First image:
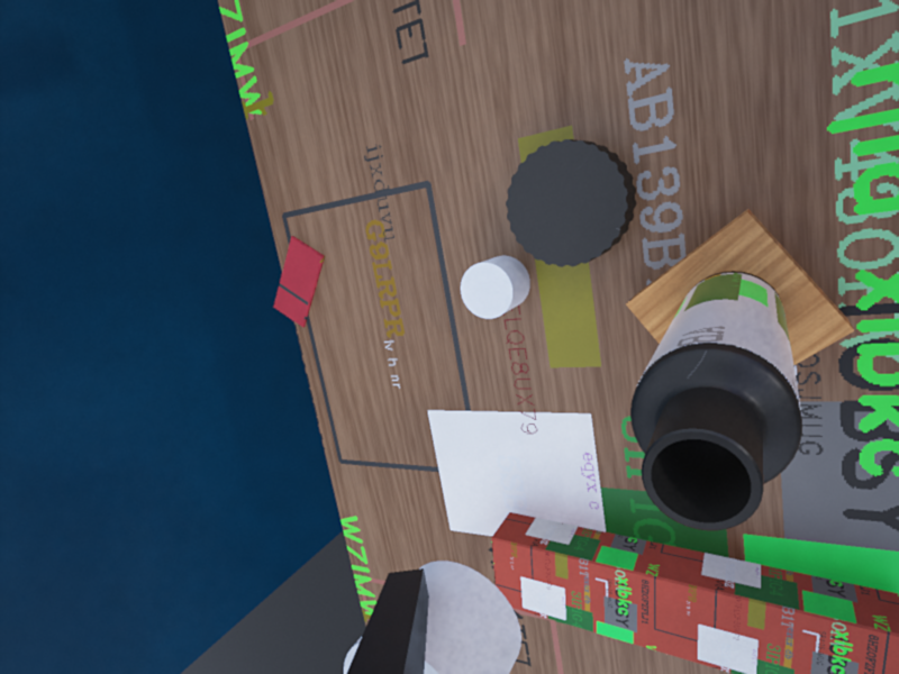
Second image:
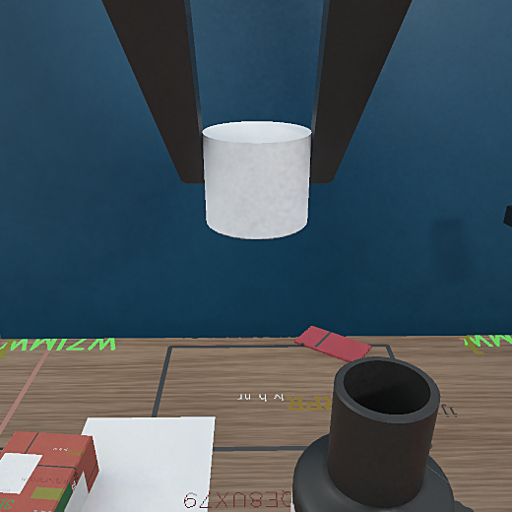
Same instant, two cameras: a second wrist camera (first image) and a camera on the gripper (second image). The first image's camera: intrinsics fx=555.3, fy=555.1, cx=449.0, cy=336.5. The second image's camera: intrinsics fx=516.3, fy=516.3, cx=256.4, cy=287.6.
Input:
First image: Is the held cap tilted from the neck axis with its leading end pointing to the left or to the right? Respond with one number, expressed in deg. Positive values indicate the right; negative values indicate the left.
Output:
0

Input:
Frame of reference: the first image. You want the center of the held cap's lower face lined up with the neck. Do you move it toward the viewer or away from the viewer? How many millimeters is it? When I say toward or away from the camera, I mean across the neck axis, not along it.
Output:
32.5 mm toward

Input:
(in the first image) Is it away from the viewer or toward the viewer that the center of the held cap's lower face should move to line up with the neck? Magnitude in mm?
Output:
32.5 mm toward

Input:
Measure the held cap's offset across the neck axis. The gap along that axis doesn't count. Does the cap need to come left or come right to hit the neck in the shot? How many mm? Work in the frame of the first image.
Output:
Right, 21.4 mm

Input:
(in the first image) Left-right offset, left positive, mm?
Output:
21.4 mm

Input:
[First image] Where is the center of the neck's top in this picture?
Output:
[699, 481]

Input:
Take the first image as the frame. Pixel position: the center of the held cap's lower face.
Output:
[463, 615]

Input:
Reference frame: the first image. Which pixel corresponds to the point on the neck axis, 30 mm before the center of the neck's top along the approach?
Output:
[669, 636]

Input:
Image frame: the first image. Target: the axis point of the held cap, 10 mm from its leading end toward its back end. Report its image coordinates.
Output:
[431, 664]

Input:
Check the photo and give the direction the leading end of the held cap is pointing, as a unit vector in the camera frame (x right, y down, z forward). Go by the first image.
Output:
[0.47, -0.26, 0.84]

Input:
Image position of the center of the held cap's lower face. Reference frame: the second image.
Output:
[256, 220]

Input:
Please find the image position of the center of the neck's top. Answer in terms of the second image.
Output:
[386, 385]

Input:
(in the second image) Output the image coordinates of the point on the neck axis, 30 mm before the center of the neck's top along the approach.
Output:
[414, 191]

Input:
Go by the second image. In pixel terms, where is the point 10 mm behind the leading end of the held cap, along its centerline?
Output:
[256, 170]

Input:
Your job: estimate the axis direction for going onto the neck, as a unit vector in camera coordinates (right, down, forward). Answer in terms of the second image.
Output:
[0.00, 0.88, 0.47]

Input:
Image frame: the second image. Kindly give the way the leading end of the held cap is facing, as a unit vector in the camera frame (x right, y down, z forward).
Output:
[0.00, 0.88, 0.47]

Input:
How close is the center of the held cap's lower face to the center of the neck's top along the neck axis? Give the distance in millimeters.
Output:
13.6 mm

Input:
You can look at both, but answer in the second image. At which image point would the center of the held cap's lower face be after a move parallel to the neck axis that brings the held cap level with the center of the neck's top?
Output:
[256, 282]

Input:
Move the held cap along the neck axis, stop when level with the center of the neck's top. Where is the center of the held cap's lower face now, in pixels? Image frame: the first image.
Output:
[497, 563]

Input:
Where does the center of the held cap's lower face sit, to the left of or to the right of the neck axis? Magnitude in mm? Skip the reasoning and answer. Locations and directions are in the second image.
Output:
23.4 mm left

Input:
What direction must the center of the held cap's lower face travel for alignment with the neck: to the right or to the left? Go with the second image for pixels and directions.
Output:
Right

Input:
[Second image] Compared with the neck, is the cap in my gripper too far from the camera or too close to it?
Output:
It's too far from the camera.

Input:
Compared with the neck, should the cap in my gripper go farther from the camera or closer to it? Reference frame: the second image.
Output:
It should go closer to the camera.
